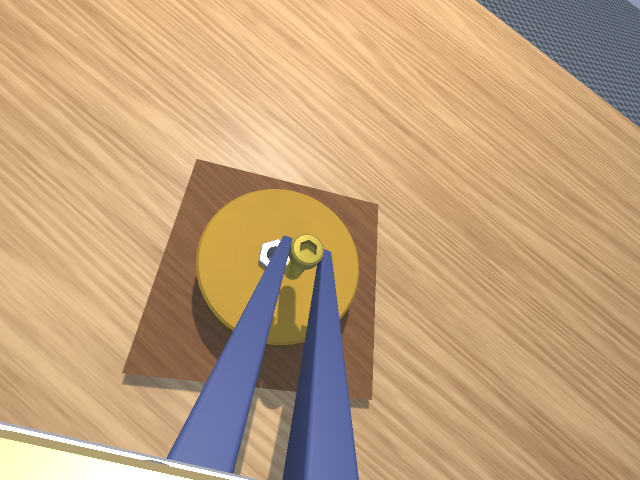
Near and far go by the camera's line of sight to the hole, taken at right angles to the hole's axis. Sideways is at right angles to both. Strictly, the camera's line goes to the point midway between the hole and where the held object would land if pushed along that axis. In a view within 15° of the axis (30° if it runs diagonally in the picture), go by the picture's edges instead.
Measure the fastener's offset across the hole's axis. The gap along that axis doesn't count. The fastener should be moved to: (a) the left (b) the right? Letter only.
a
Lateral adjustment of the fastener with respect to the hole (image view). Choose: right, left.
Left
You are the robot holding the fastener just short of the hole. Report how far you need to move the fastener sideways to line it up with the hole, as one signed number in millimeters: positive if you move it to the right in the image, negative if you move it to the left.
-10.4 mm
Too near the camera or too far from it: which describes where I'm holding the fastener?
Too near the camera.
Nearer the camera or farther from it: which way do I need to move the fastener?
Farther from it.
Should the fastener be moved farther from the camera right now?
Yes
